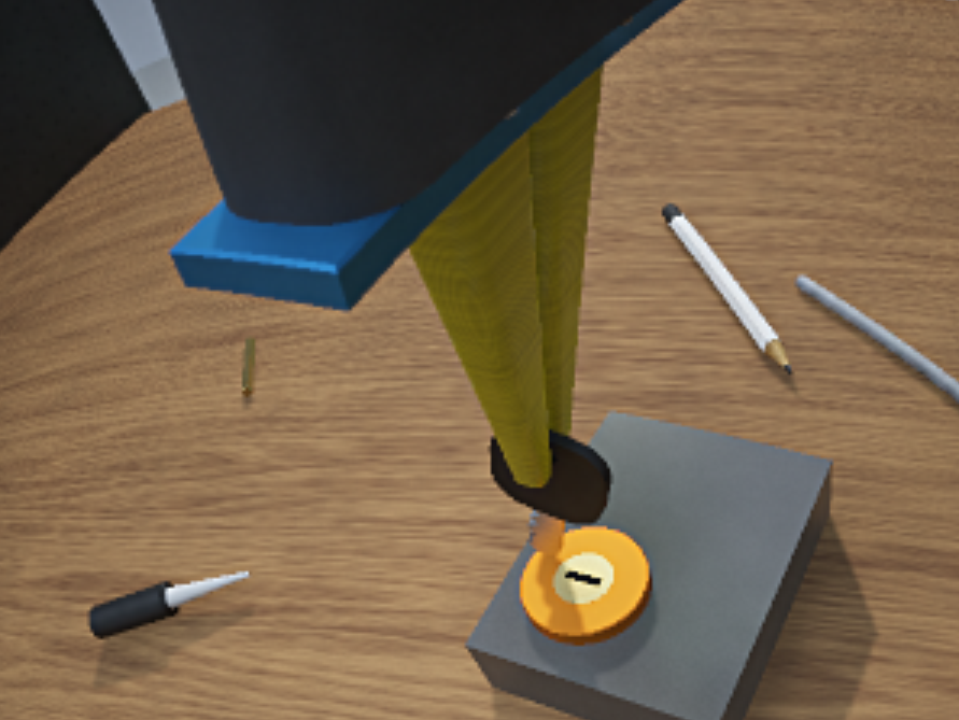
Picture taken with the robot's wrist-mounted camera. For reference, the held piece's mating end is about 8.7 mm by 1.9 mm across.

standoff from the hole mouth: 1 mm
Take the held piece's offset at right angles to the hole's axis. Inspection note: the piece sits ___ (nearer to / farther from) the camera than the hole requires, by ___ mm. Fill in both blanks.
Farther from, 12 mm
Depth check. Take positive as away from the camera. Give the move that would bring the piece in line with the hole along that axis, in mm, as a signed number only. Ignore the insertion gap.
-12
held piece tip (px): [544, 550]
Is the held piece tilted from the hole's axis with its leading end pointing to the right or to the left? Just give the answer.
left
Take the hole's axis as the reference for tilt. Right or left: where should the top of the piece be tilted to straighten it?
left
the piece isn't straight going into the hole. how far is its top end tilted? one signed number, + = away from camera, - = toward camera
-12°
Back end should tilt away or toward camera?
away
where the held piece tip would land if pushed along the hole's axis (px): [545, 552]
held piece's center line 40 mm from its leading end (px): [550, 453]
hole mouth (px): [583, 578]
